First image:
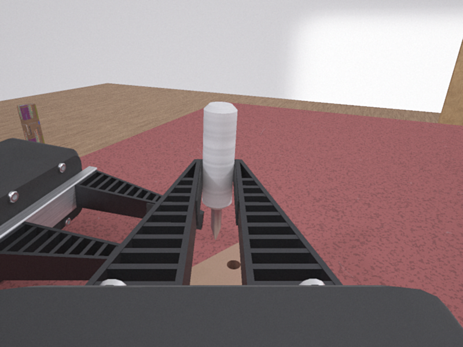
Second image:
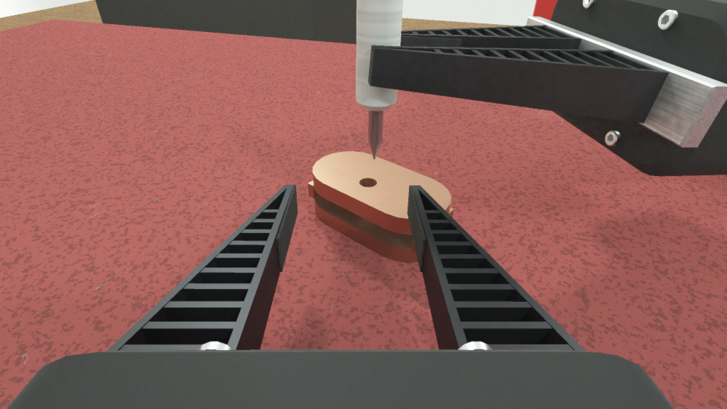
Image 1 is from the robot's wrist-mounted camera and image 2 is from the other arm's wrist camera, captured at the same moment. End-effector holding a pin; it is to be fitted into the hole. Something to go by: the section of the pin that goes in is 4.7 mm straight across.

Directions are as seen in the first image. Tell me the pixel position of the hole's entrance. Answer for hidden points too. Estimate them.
[233, 264]
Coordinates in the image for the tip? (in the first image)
[215, 239]
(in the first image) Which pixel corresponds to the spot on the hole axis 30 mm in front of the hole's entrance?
[235, 210]
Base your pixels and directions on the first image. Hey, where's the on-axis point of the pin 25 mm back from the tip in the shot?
[217, 190]
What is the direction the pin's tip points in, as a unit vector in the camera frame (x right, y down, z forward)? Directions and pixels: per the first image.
[-0.05, 0.91, 0.41]
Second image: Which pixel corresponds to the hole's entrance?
[368, 182]
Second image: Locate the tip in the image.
[374, 158]
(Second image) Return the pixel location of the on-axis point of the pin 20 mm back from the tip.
[376, 100]
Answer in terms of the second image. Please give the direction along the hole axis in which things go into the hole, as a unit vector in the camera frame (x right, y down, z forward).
[-0.02, 0.82, 0.57]
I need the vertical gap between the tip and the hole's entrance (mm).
14.7
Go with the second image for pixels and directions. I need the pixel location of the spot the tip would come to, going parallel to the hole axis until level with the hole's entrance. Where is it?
[373, 195]
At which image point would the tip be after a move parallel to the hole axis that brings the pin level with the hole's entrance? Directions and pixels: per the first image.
[215, 264]
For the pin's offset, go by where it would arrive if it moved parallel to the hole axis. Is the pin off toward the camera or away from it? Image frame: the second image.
toward
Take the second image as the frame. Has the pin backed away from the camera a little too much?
No
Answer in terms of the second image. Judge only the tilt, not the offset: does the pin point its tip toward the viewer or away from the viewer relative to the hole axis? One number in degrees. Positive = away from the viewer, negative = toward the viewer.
-2.1
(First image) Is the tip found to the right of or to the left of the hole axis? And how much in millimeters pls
8.7 mm left
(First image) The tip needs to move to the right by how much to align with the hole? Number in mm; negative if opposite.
+8.7
